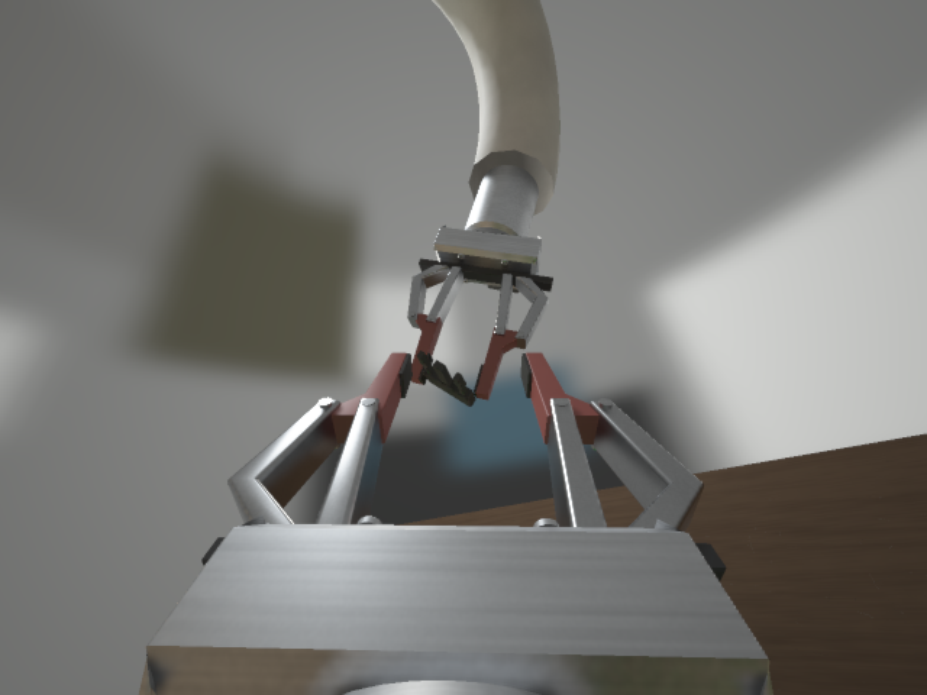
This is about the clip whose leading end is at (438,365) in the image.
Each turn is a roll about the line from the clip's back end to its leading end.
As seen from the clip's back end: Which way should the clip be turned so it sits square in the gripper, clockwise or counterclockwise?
Clockwise
